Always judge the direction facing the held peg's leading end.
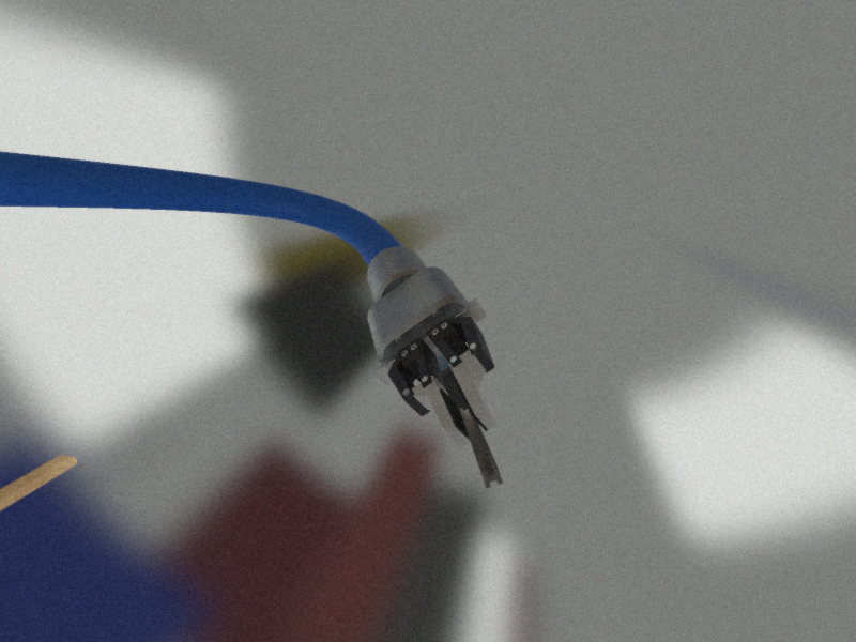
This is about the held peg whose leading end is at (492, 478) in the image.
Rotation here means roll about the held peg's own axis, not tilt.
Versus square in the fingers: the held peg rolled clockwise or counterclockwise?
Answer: clockwise
